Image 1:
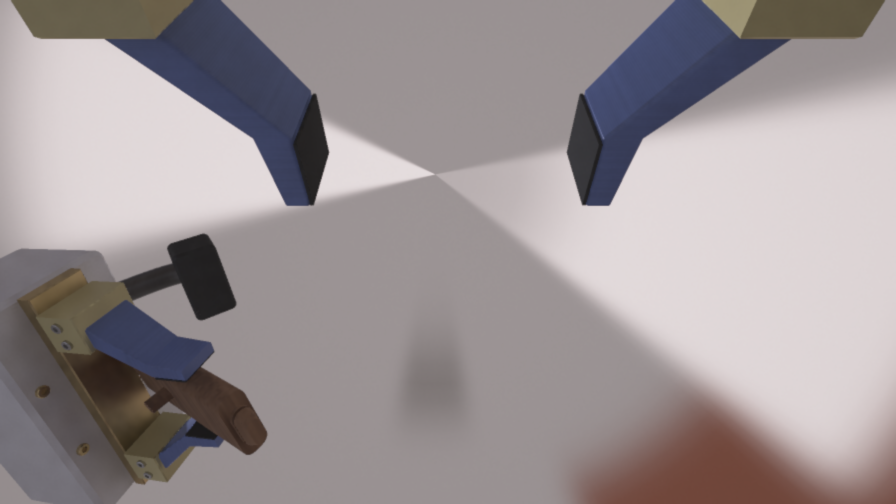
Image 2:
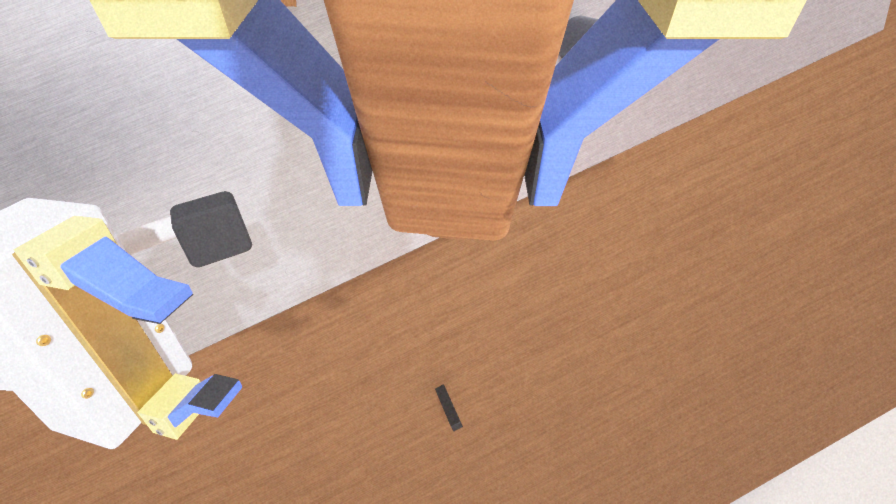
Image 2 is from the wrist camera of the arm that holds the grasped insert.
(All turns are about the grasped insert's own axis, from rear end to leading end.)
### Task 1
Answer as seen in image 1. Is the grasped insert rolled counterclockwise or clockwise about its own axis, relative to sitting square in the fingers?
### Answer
counterclockwise
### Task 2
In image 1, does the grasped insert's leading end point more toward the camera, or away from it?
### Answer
toward
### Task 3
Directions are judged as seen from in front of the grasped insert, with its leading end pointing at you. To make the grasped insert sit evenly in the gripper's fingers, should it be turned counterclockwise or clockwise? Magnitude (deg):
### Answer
clockwise, 6°
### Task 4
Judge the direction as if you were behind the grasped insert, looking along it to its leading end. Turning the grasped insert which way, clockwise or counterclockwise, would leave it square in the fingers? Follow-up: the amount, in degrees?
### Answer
counterclockwise, 6°
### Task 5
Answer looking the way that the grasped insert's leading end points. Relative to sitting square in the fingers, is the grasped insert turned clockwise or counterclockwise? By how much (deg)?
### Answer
clockwise, 6°
